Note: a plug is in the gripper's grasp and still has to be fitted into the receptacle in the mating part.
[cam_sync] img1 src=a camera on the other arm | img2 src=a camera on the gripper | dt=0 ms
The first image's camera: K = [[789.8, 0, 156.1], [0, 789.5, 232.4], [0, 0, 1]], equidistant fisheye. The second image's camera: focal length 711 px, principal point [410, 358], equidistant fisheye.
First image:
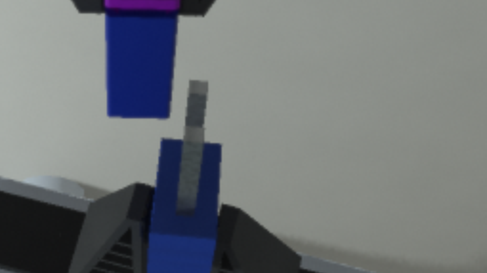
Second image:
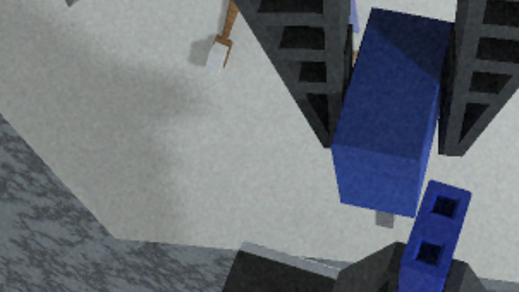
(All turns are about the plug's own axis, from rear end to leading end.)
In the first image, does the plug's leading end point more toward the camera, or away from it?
toward

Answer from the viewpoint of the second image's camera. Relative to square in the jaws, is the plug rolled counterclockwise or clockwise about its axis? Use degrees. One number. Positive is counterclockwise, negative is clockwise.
-10
